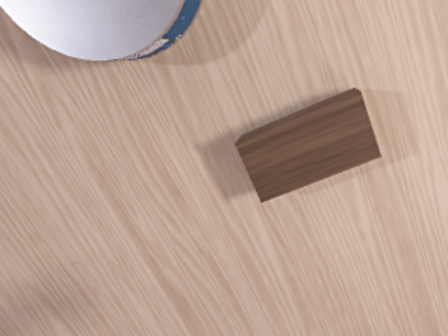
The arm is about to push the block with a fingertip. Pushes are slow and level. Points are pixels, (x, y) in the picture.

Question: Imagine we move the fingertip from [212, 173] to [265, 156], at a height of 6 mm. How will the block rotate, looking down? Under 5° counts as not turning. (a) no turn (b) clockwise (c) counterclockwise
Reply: a

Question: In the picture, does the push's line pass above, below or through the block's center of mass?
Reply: Through it

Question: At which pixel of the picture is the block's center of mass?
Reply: [307, 145]

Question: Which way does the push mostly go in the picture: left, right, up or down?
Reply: right
